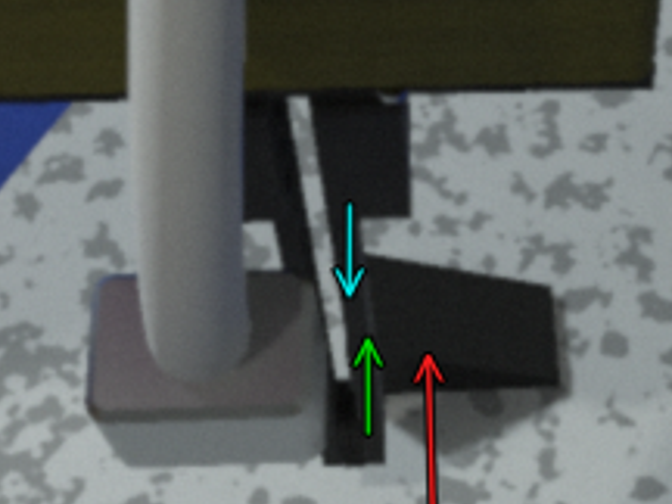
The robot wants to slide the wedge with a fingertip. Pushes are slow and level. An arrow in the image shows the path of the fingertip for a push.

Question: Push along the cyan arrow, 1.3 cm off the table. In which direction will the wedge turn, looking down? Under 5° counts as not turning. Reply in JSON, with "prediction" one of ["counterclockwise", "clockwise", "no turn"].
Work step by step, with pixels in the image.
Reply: The push goes from (349, 204) to (349, 294).
In the image, it goes mostly down.
The center of mass is at (427, 327). Projected to the push's height, it's at (426, 314).
The push's line passes left of the center of mass.
Pushing down, left of the center of mass, turns it counterclockwise.
Answer: {"prediction": "counterclockwise"}
